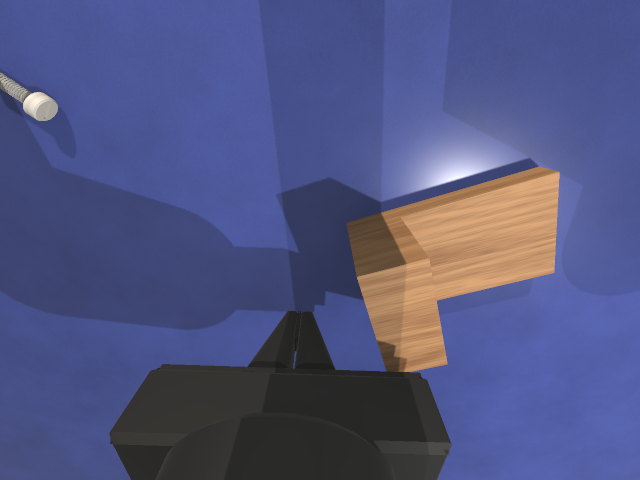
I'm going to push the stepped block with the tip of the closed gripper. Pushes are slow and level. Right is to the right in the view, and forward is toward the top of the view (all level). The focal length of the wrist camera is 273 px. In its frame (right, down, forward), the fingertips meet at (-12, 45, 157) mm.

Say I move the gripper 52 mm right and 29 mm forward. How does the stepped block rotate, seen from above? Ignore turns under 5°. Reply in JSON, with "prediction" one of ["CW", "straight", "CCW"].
{"prediction": "straight"}

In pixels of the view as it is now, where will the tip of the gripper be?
(397, 275)

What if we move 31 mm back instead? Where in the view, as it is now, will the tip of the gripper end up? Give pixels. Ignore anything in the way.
(301, 355)

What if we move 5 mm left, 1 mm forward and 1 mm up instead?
(290, 317)
